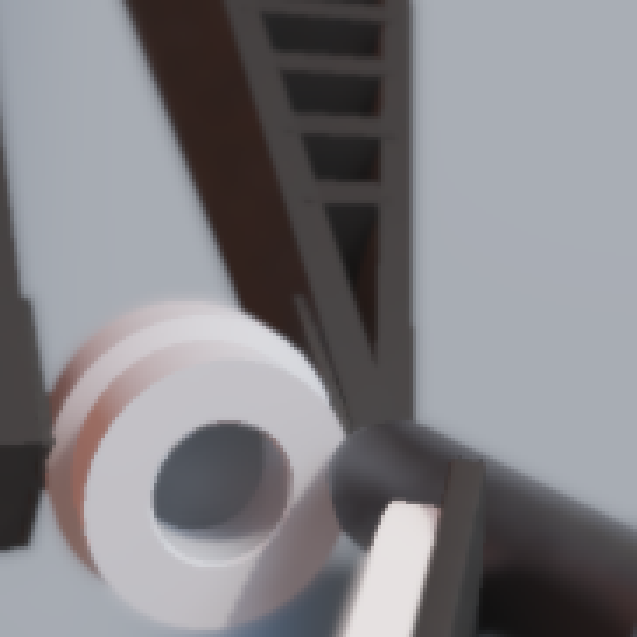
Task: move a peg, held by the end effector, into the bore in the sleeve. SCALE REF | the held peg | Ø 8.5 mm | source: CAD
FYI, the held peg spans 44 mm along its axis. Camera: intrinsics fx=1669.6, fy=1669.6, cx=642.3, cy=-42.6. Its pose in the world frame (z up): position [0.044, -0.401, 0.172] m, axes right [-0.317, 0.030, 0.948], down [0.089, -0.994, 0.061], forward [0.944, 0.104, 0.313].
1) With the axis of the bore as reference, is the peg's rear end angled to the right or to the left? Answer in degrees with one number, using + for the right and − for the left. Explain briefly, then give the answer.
Tip at (370, 471)
30 mm back along its center line: (568, 591)
If it were straight, that would be at (514, 589)
The difference has a component of 55.3 px to the right
At about 18.83 px/mm, that's 55.3 / 18.83 = 2.9 mm
Its rear end leans asin(2.9 / 30) = 6° that way, so its tip points to the left
So: 6

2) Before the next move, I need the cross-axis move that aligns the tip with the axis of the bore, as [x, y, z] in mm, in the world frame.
[-0.7, -1.0, -9.5]

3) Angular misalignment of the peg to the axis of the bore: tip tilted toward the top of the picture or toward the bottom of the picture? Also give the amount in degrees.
Up, 1°

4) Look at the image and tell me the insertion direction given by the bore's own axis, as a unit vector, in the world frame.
[1.00, 0.00, -0.08]

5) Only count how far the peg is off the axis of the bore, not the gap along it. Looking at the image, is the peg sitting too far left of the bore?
No

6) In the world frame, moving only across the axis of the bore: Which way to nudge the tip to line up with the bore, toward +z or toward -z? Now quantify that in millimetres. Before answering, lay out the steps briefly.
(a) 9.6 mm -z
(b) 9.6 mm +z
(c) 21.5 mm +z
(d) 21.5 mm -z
Move to the right ≈ -9.6 mm, along [0.08, 0.03, 1.00]
Move toward the bottom of the picture ≈ 0.7 mm, along [0.00, -1.00, 0.03]
z: -9.6 × 1.0 + 0.7 × 0.03 = -9.6 mm
So: a

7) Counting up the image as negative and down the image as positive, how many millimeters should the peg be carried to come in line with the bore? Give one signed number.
+0.7 mm

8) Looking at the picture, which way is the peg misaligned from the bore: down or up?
Up

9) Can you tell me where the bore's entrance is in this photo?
(222, 493)

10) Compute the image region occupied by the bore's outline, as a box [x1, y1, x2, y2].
[153, 424, 290, 562]

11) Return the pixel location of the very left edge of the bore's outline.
(153, 499)

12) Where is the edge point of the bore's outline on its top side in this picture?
(224, 424)

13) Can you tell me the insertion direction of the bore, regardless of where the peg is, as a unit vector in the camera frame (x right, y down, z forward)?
[-0.39, 0.08, 0.92]

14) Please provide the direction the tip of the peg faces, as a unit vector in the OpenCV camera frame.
[-0.48, 0.07, 0.88]

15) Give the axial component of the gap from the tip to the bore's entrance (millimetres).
0.4 mm

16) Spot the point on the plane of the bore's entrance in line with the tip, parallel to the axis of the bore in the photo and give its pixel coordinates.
(369, 469)

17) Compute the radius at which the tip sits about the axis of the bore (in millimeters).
9.6 mm
